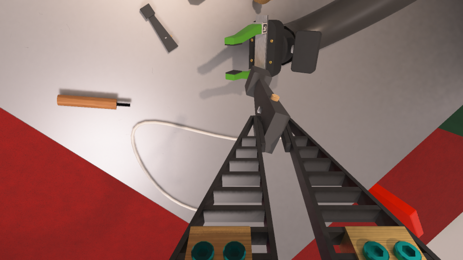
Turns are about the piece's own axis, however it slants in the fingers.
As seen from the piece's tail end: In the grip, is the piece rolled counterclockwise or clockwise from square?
Clockwise

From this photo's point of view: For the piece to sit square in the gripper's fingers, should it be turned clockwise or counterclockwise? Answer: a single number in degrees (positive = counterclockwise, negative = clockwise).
+18

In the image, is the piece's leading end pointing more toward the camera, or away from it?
Away

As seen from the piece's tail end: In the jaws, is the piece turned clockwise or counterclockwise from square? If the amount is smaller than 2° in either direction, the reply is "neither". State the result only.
Clockwise

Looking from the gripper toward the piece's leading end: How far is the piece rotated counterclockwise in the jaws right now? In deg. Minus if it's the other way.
-18
